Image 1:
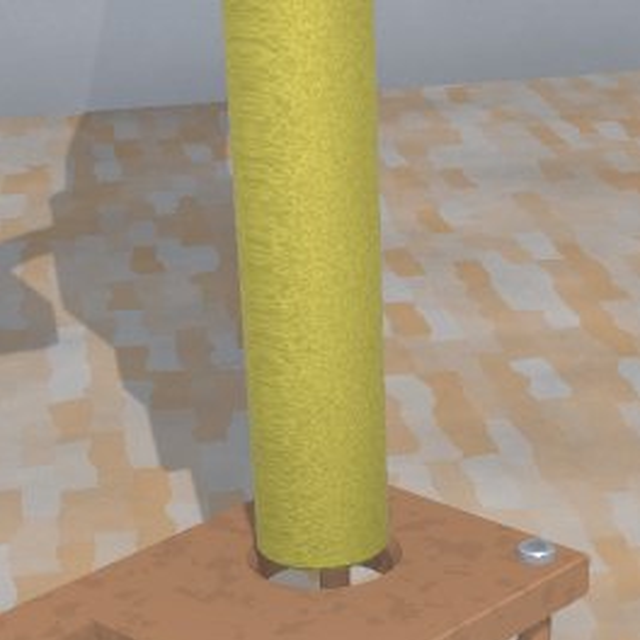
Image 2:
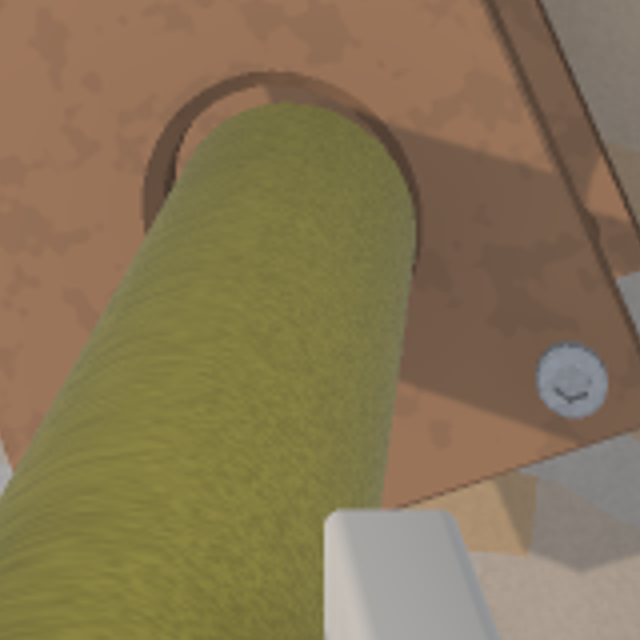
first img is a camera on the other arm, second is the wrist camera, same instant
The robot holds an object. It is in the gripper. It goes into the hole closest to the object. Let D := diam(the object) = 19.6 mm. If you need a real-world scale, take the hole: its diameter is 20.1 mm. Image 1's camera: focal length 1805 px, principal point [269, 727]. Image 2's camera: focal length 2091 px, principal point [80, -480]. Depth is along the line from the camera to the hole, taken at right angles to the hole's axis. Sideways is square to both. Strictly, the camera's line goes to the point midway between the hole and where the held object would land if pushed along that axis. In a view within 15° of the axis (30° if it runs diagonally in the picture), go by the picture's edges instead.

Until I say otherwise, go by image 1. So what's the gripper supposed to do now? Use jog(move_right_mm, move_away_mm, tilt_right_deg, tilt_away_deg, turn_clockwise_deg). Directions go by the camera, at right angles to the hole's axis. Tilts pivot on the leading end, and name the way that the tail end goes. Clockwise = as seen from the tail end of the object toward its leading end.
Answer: jog(0.1, -1.3, 1, -2, 0)
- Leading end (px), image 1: [323, 546]
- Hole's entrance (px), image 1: [324, 553]
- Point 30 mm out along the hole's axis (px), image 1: [317, 358]
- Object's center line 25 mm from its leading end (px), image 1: [315, 384]
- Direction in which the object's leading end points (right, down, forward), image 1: [0.06, 0.87, 0.49]
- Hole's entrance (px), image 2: [280, 213]
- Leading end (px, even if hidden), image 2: [294, 221]
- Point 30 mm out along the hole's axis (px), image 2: [218, 338]
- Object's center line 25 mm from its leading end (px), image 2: [259, 325]
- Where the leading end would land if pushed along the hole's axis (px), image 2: [295, 219]
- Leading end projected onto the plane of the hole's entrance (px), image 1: [323, 549]
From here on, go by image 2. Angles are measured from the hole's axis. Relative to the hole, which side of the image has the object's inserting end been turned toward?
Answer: Left
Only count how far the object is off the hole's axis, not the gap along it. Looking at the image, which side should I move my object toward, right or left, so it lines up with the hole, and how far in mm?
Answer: Left, 1 mm
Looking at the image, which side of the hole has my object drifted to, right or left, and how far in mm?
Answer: Right, 1 mm
